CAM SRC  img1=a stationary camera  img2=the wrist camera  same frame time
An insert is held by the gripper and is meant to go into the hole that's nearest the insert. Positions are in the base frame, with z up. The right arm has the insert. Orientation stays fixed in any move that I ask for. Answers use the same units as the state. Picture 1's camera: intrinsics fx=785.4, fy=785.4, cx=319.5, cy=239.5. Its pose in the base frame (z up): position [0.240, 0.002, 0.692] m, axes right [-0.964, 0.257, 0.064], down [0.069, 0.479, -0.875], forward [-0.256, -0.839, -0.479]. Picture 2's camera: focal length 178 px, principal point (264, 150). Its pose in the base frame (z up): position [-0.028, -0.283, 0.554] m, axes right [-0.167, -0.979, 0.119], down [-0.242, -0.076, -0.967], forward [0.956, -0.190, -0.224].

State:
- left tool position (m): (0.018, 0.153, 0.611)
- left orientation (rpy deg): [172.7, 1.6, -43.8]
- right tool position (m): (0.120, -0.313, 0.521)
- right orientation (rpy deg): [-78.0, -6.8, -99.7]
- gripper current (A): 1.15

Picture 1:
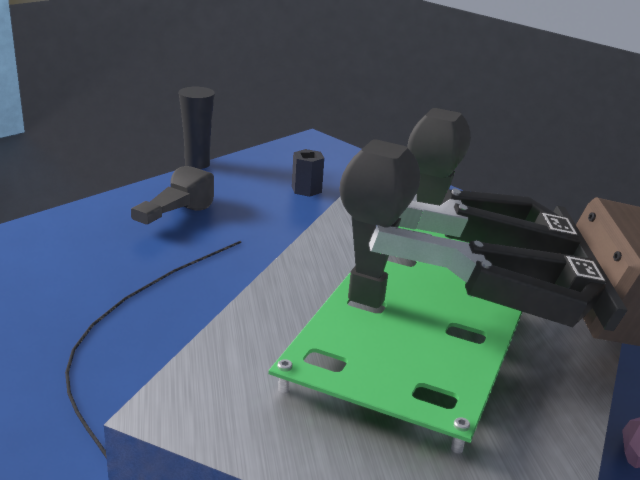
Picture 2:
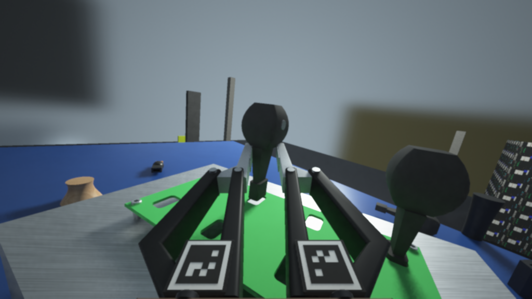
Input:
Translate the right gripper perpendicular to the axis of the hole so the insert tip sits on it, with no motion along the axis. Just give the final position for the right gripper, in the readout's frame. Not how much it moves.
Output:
(0.120, -0.313, 0.521)
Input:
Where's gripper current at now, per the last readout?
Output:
1.15 A
